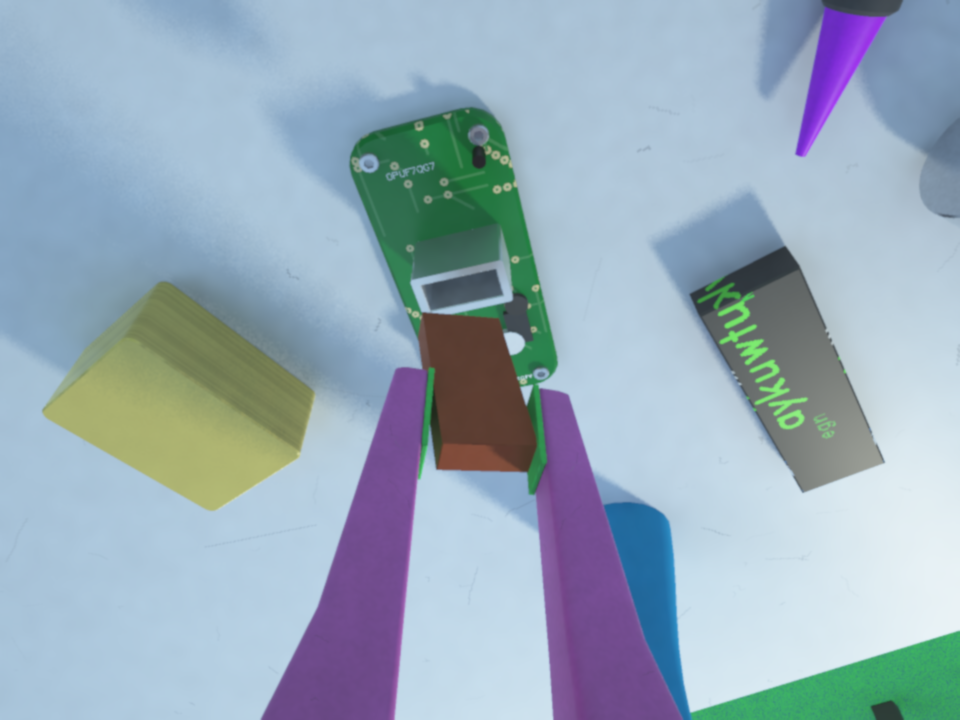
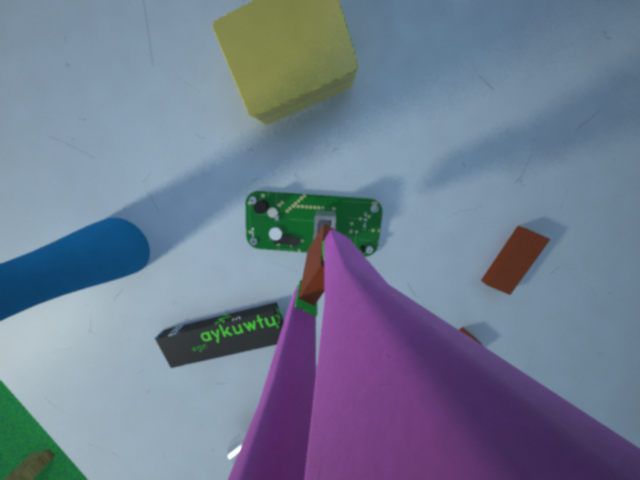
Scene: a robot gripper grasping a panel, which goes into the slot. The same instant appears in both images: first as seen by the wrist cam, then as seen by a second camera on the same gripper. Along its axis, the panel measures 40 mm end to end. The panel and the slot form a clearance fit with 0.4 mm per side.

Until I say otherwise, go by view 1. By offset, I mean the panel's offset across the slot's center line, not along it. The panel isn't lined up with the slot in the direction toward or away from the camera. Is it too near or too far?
Too far

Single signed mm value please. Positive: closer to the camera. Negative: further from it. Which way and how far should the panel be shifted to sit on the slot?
1

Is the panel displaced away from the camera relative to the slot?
Yes

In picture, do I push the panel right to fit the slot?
Yes

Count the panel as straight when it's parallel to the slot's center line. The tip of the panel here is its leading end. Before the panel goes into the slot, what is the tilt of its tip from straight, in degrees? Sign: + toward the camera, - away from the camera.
-3°

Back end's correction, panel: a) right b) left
b

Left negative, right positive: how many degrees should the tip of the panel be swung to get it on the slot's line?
8°

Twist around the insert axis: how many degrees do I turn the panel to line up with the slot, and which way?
26°, counterclockwise
